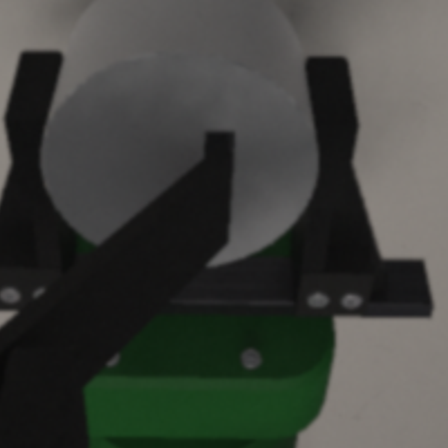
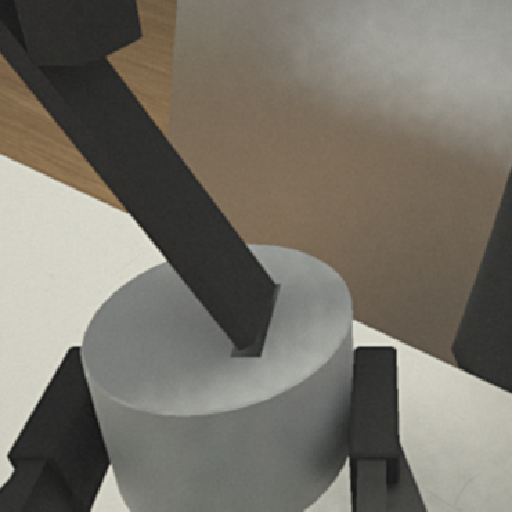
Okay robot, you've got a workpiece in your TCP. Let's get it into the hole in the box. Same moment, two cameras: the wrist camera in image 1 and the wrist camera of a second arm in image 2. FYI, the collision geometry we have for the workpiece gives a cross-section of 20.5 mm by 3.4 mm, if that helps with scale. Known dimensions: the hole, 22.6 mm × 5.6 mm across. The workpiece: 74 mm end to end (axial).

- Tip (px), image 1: [224, 195]
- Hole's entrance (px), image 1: [218, 179]
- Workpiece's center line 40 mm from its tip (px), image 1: [91, 316]
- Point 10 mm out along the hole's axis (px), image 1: [218, 214]
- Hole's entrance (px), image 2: [257, 317]
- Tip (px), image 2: [260, 316]
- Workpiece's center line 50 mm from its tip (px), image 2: [91, 97]
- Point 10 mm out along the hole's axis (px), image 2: [253, 275]
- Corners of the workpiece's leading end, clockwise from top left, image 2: [264, 293], [277, 285], [255, 343], [239, 351]
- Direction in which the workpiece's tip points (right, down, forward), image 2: [0.52, 0.81, 0.26]
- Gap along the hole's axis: 2.1 mm
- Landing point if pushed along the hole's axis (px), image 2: [261, 324]
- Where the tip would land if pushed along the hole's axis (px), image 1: [223, 188]

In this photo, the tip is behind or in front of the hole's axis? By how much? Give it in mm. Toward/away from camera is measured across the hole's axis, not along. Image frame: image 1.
Behind, 2.2 mm

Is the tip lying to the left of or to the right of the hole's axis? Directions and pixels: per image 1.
Right

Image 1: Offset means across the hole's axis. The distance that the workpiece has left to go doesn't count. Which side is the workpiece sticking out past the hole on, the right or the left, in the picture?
right

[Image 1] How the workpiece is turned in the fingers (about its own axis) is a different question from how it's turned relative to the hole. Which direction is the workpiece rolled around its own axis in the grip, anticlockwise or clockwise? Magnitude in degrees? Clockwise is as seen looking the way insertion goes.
Clockwise, 2°

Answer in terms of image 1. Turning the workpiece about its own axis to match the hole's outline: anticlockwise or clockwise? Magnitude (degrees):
Clockwise, 1°

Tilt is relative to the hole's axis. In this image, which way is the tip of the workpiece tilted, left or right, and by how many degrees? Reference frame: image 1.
Right, 31 degrees

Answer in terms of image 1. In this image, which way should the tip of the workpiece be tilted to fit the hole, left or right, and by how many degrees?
Left, 31 degrees

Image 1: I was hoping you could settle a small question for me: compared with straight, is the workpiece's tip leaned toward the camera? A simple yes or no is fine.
No

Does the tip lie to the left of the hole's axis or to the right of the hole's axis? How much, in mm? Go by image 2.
Right, 0.5 mm

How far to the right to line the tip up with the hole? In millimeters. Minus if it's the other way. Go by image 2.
-0.5
